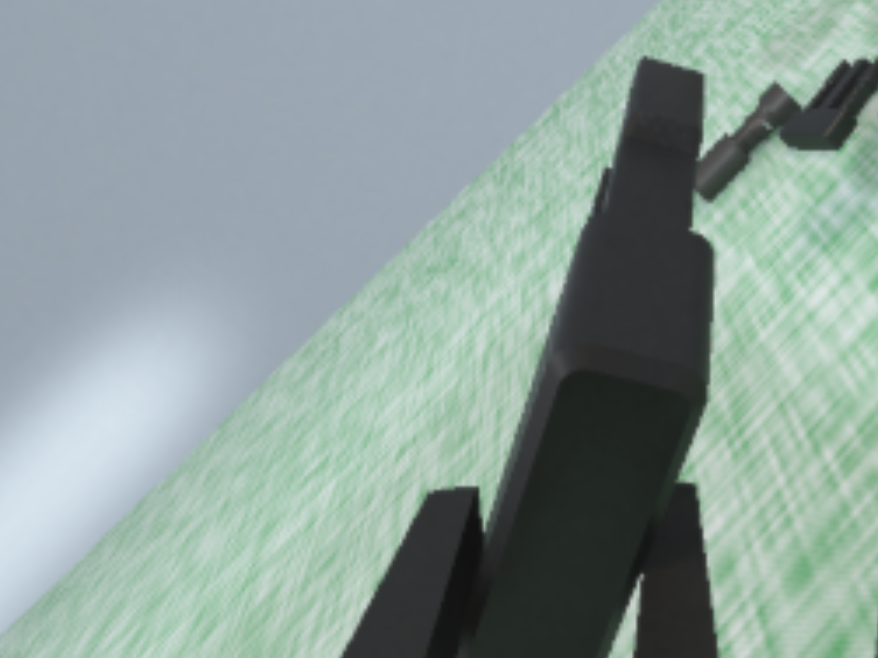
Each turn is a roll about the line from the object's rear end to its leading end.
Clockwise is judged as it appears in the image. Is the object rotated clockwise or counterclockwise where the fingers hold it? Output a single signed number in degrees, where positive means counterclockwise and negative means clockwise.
-18

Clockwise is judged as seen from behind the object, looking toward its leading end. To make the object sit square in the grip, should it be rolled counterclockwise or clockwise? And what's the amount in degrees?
counterclockwise, 18°
